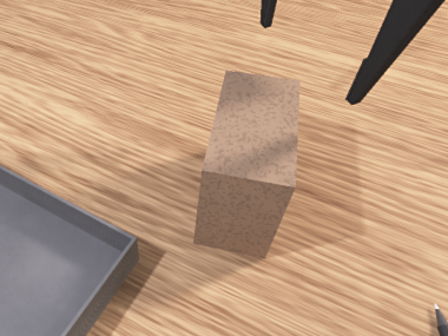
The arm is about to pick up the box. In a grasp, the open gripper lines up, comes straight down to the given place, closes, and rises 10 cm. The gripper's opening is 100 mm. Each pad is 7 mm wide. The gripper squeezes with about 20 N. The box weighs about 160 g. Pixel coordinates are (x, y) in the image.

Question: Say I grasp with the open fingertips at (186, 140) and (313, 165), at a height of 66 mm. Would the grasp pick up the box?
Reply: Yes.
